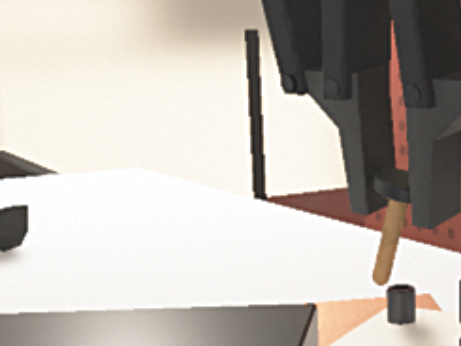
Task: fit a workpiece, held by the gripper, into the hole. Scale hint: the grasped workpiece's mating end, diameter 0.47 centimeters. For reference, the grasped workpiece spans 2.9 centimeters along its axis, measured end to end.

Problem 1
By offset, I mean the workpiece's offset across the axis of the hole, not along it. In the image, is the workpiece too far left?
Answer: Yes

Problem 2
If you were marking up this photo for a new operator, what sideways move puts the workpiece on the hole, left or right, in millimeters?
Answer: Right, 5.4 mm

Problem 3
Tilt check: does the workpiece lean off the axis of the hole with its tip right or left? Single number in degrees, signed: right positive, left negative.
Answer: -14

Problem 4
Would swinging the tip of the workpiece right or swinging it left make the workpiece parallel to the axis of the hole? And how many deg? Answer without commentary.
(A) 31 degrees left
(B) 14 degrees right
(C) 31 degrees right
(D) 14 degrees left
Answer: B

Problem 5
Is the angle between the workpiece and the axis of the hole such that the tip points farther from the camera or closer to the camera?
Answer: Farther

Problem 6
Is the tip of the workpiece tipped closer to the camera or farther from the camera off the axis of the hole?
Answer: Farther
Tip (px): (379, 284)
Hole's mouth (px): (400, 287)
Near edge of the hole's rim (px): (400, 290)
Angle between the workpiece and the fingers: 16 degrees

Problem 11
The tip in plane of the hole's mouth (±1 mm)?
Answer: Yes
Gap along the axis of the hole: 0.9 mm
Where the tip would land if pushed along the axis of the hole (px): (379, 287)
